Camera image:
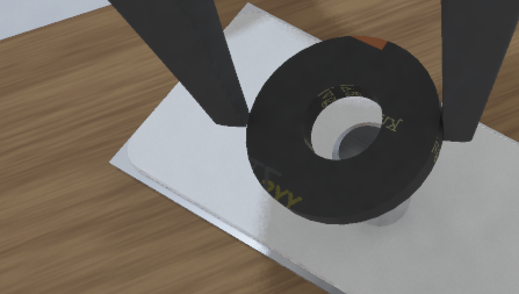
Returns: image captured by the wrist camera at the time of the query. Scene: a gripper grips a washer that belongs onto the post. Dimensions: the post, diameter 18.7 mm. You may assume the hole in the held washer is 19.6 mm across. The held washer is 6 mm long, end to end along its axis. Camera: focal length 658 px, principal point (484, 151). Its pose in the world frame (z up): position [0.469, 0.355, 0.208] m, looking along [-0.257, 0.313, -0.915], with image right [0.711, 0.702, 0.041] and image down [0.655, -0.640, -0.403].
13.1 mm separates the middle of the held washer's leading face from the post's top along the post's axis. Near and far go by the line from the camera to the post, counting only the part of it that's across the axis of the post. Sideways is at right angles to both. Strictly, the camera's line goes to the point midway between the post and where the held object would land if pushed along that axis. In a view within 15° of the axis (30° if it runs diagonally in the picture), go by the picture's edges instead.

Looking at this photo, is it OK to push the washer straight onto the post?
No. Tilt the washer's top 9° right, pivoting on its leading end. Shift the washer 3 mm right. Then guide it straight on.

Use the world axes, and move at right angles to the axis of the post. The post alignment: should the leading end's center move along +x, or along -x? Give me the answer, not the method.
+x

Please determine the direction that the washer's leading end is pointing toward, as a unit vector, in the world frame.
[0.09, 0.13, -0.99]

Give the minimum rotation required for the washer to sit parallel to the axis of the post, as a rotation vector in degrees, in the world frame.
[-7, 5, 0]
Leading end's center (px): (349, 131)
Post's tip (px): (366, 150)
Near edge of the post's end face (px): (374, 174)
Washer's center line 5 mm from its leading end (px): (343, 123)
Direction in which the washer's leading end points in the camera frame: [0.11, 0.38, 0.92]
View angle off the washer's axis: 30°
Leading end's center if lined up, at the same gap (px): (359, 128)
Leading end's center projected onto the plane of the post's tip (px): (357, 153)
